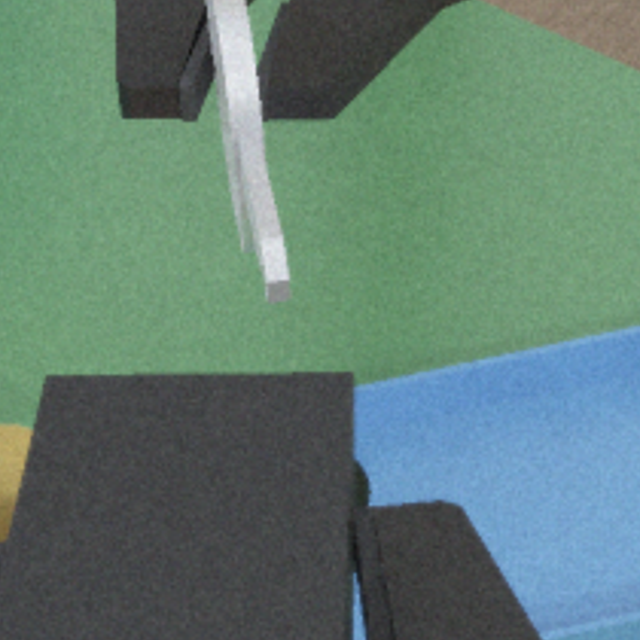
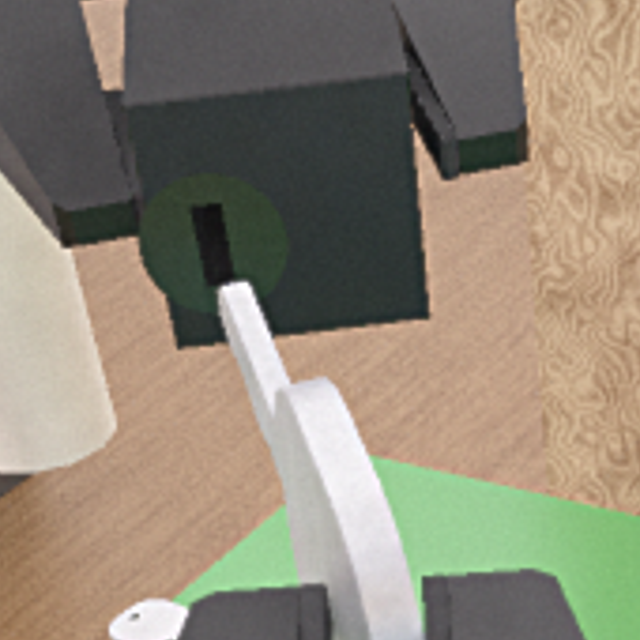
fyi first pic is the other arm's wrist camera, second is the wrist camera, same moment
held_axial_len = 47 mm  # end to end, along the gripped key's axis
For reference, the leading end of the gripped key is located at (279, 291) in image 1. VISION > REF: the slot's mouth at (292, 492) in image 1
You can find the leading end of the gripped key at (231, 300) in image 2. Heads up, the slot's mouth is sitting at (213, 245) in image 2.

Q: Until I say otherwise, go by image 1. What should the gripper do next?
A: Tilt the gripped key's rear end 10° to the right and 6° toward the viewer, pivoting on its leading end. Move the gripped key 3 mm to the right and 5 mm away from the viewer. Then push it straight in.
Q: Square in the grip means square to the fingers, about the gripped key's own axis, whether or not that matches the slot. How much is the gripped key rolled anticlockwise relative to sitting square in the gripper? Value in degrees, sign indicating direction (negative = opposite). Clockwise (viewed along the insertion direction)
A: -2
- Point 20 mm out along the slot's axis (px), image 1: (304, 331)
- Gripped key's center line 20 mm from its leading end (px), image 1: (253, 177)
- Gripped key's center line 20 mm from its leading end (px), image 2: (297, 466)
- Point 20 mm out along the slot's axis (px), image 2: (218, 374)
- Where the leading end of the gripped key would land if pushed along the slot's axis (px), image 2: (225, 182)
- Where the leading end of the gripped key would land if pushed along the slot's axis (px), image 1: (264, 444)
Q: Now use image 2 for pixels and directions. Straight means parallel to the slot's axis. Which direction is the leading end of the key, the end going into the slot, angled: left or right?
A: left
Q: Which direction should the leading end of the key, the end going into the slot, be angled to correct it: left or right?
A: right
